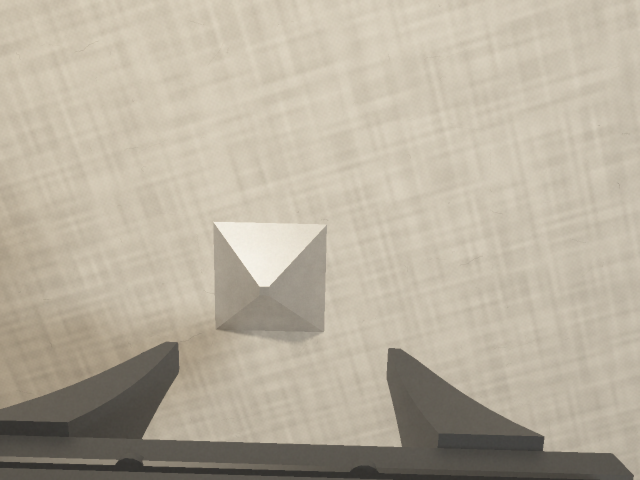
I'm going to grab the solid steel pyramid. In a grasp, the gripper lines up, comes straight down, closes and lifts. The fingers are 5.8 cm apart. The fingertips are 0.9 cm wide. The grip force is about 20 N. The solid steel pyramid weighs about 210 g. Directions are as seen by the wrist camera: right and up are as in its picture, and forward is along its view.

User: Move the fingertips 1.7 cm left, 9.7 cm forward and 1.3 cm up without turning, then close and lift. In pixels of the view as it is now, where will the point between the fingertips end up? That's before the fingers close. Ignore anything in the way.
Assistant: (263, 281)

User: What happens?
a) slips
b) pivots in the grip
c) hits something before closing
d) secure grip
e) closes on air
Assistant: a
